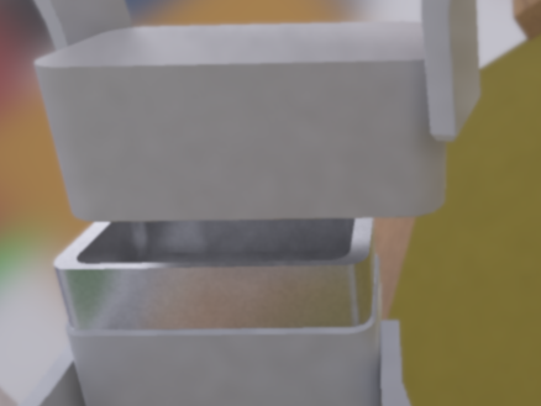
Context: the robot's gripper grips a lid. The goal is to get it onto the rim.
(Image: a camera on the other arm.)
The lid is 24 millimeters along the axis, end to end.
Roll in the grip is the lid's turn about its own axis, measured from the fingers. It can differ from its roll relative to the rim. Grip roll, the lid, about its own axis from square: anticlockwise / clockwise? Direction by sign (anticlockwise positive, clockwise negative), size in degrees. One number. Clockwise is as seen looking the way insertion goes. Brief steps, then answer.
Across its leading end, its midline runs from (103, 179) to (440, 173)
Square in the fingers, that would run from (141, 154) to (433, 204)
So it's rolled about 22° anticlockwise
So: +22
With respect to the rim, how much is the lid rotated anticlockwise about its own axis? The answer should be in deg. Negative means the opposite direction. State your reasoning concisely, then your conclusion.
Across its leading end, its midline runs from (103, 179) to (440, 173)
Matched to the rim, that would run from (105, 177) to (440, 175)
So it's rolled about 1° anticlockwise
So: +1
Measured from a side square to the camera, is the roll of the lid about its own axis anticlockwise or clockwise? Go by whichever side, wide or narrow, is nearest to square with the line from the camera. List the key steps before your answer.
Across its leading end, its midline runs from (103, 179) to (440, 173)
Square to the camera, that would run from (88, 198) to (432, 157)
So it's rolled about 14° clockwise
So: Clockwise
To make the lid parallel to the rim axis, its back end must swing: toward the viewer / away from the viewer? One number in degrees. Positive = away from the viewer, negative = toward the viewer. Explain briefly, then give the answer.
If it were straight, the lid would be seen about 67° from end-on
It's seen about 65° from end-on
Its back end leans 67 - 65 = 2° toward the viewer, so its leading end points away from the viewer
So: +2
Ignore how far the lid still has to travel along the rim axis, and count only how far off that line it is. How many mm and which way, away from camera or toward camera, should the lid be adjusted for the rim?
5.1 mm away from the camera.
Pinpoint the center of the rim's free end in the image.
(226, 229)
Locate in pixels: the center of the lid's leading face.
(271, 176)
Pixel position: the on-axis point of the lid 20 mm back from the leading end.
(259, 66)
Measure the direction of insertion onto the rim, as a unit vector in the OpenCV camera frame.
[0.03, 0.95, 0.32]
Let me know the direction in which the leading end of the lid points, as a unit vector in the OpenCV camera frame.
[0.02, 0.93, 0.36]
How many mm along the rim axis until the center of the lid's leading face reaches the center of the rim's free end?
11.5 mm
